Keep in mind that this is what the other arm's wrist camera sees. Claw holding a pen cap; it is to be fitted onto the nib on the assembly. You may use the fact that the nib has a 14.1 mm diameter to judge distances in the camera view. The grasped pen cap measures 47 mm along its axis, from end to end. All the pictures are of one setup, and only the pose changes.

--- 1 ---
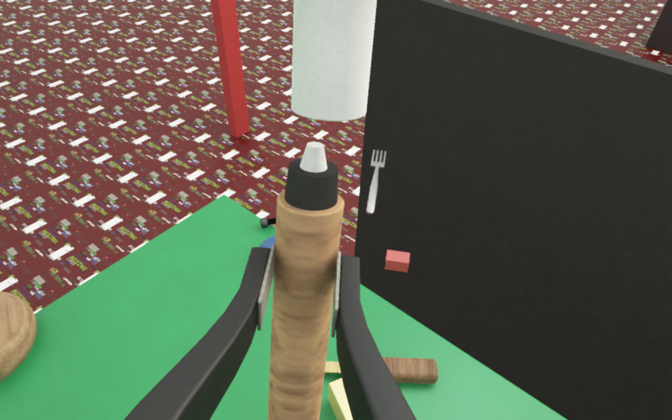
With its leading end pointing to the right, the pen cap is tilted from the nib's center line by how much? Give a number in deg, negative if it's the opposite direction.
2
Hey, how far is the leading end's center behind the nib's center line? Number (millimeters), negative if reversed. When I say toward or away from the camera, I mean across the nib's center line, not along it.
-3.5
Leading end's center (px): (328, 110)
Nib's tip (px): (315, 144)

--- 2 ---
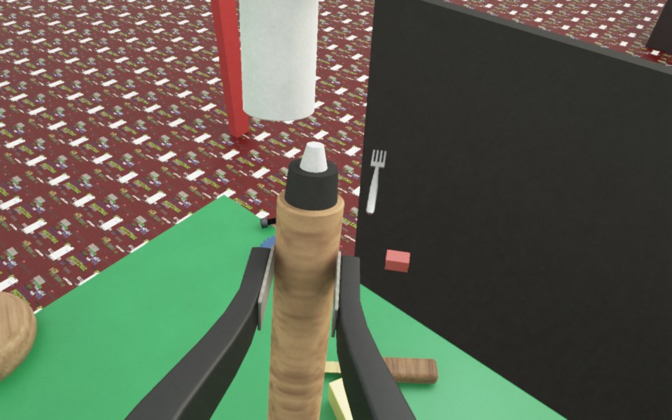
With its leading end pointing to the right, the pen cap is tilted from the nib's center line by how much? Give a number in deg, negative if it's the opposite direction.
2
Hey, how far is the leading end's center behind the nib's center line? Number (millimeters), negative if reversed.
3.8
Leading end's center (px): (278, 109)
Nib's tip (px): (315, 144)

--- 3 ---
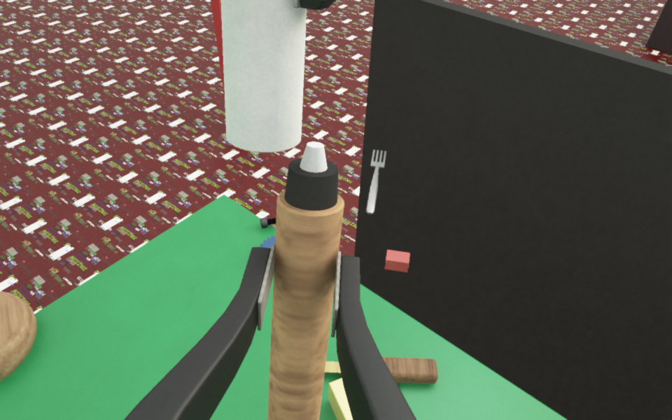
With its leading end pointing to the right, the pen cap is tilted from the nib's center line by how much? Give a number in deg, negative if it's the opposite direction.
1
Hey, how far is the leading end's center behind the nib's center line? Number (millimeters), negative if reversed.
-4.0
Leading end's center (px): (264, 138)
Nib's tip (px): (315, 144)

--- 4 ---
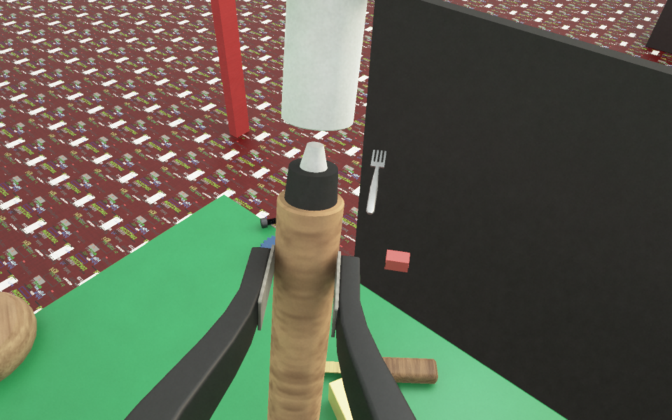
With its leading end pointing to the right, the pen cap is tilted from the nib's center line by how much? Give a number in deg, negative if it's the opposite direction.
0
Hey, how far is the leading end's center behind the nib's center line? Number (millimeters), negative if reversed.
0.0
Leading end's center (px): (317, 119)
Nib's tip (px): (315, 144)

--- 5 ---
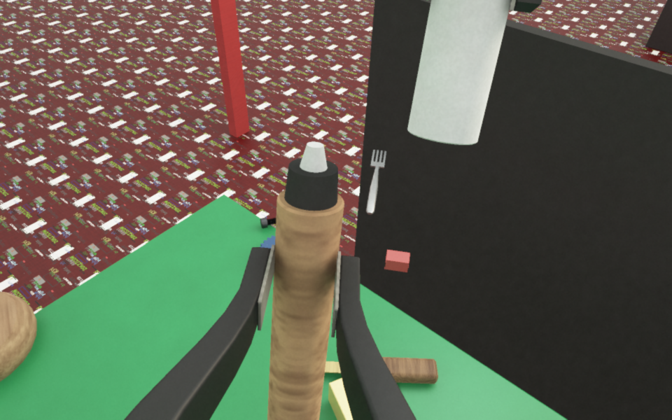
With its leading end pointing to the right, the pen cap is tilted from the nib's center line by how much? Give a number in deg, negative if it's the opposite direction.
-1
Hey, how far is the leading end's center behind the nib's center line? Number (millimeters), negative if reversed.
5.8
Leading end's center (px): (441, 135)
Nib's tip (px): (315, 144)

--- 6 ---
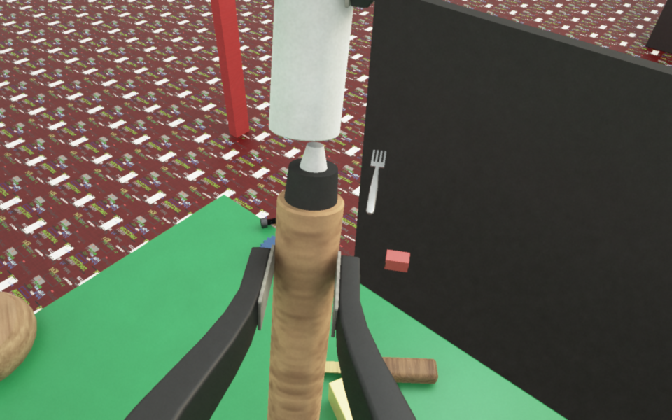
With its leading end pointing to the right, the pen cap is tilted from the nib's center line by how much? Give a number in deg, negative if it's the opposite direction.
0
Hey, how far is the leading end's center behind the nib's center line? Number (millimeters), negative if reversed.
1.1
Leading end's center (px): (304, 130)
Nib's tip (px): (315, 144)

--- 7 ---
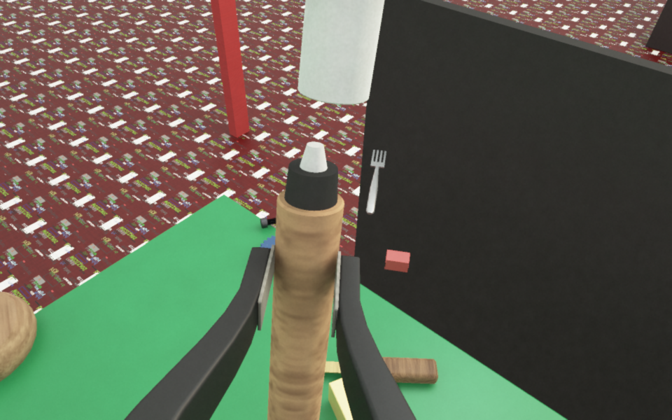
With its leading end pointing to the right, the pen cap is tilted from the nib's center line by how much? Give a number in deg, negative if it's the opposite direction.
-2
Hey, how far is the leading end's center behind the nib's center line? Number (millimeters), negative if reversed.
3.9
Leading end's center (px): (333, 93)
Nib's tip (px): (315, 144)

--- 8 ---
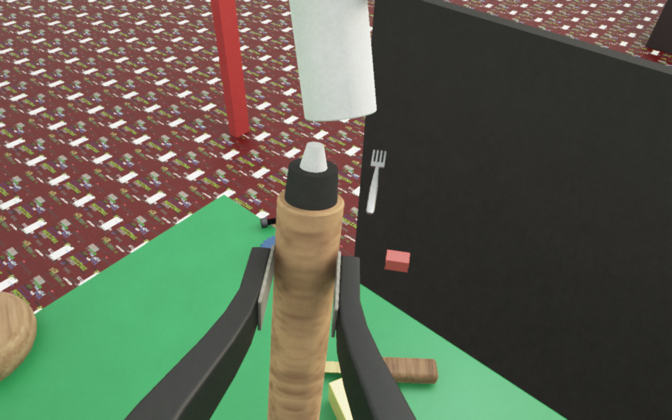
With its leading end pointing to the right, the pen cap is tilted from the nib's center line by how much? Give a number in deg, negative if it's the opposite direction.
12
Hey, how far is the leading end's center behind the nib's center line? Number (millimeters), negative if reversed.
0.6
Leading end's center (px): (340, 114)
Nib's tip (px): (315, 144)
